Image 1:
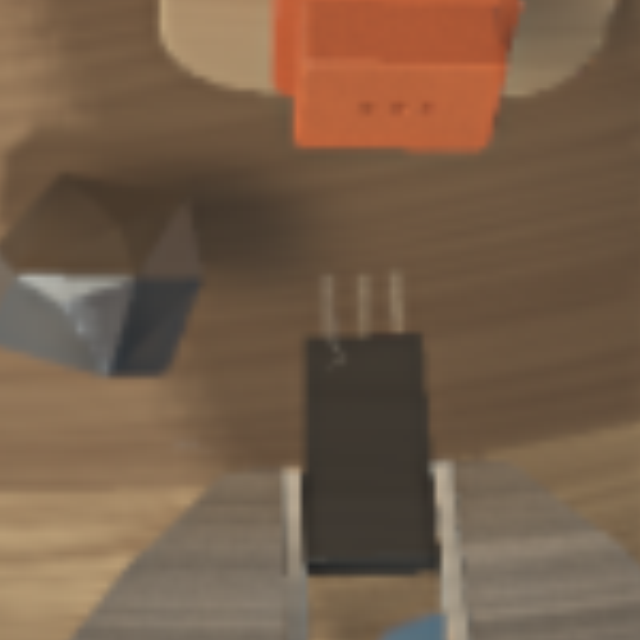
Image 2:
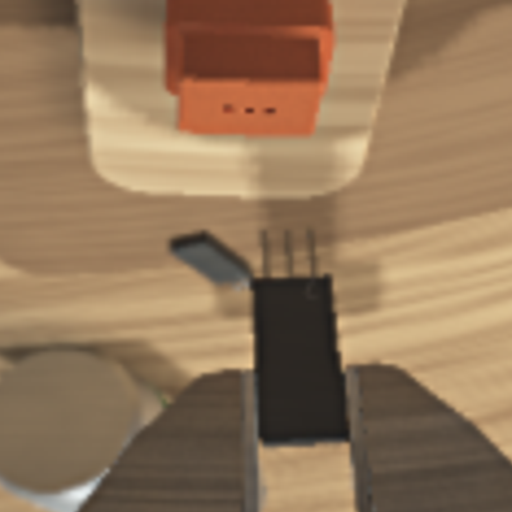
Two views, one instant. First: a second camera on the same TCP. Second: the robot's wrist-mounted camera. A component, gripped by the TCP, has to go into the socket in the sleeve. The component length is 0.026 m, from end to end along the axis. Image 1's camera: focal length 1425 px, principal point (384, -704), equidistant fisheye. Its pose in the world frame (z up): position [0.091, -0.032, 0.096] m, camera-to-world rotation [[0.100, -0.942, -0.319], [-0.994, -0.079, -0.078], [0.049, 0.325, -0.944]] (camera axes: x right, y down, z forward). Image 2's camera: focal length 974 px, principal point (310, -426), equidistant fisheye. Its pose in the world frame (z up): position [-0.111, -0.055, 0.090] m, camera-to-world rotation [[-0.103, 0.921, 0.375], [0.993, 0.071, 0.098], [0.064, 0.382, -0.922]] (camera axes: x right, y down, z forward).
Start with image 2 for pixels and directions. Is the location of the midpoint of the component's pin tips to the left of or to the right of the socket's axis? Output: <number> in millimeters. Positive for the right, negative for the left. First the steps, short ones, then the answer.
Tip at (287, 230), socket at (248, 110)
Gap along the axis ≈ 17.7 mm
Pushed straight in, it lands at (280, 111)
Its miss has a component of 31.4 px to the right
Scale that way ≈ 8.17 px/mm
Offset = 31.4 / 8.17 = 3.8 mm
Answer: 3.8
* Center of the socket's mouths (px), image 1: (398, 110)
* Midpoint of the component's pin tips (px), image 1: (361, 276)
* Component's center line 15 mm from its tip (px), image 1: (367, 435)
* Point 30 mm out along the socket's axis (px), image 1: (422, 409)
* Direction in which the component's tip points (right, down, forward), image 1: [-0.03, -0.27, 0.96]
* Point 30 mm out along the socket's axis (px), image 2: (255, 325)
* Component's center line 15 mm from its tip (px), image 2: (296, 348)
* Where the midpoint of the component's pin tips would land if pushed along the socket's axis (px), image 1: (354, 109)
